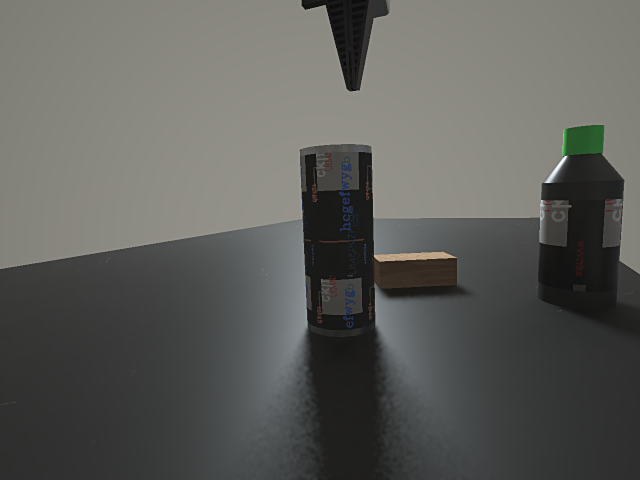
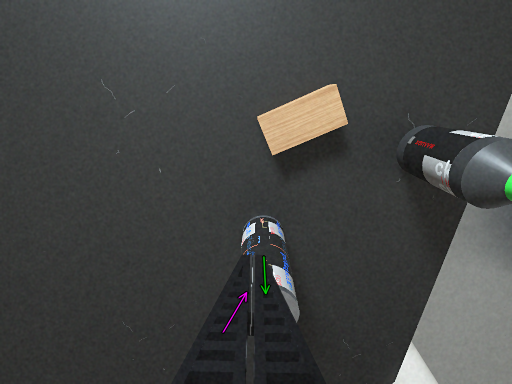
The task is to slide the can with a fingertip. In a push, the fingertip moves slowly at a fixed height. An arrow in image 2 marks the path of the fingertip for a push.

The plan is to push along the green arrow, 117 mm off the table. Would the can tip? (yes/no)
yes
